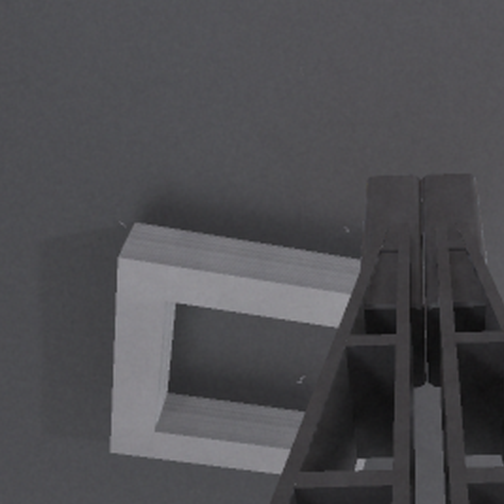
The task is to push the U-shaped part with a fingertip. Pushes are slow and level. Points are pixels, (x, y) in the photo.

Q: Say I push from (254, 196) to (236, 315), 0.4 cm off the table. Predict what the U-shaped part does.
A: It slides along with almost no turn.
